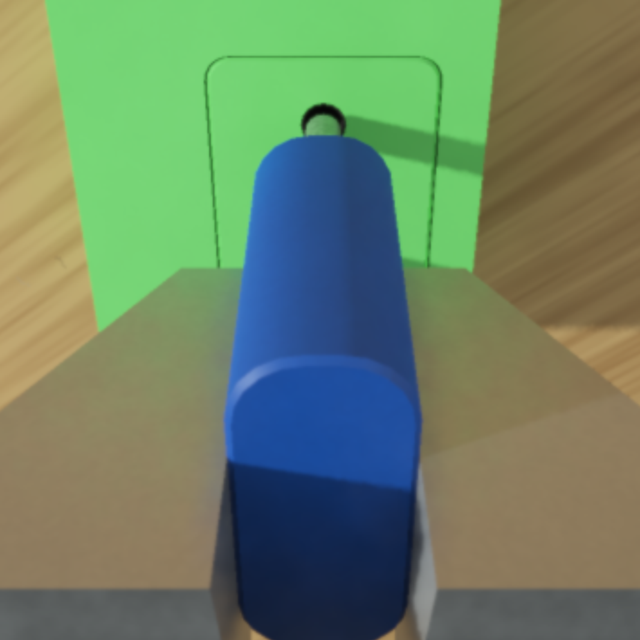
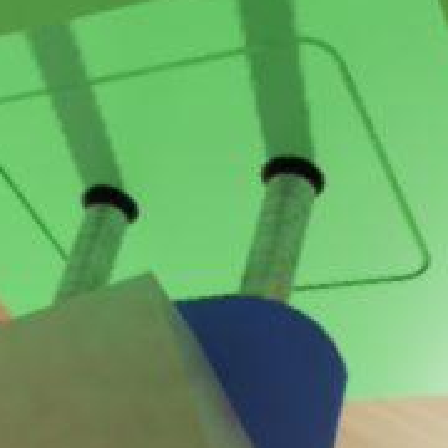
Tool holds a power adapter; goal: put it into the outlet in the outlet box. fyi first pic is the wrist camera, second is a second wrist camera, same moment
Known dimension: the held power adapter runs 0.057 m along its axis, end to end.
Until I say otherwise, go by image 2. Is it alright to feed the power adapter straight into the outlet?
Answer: Yes. It's lined up and straight, so push it straight in.
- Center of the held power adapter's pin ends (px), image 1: [323, 196]
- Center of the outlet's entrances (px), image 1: [323, 191]
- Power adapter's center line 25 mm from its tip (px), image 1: [323, 303]
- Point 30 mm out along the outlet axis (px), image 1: [323, 320]
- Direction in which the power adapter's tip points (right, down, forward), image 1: [0.00, -0.57, 0.82]
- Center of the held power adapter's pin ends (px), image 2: [196, 202]
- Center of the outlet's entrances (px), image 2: [197, 192]
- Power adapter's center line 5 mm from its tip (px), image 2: [183, 243]
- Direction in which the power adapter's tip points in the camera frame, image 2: [0.24, -0.82, 0.52]
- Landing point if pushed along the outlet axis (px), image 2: [199, 193]
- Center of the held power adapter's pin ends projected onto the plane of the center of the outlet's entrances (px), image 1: [323, 192]
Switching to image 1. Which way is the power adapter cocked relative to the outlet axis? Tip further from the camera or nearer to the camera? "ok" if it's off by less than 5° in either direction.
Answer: ok
